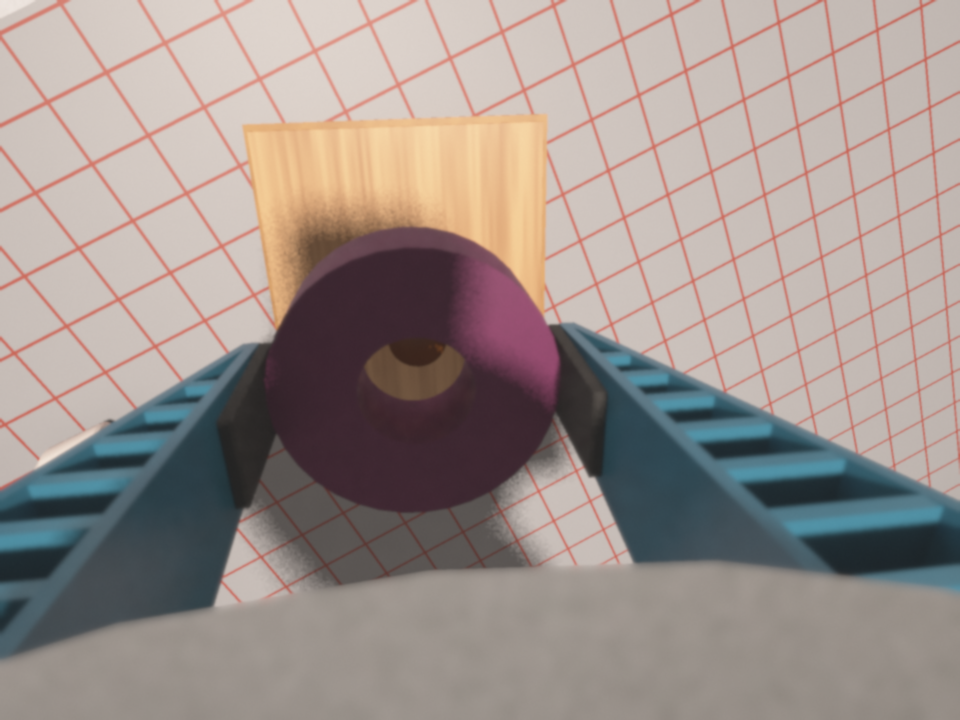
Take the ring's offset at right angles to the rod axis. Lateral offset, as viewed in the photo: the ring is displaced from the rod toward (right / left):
Left
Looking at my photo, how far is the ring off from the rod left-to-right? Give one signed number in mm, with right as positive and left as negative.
-0.9 mm
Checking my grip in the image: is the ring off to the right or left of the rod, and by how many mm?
Left, 0.9 mm
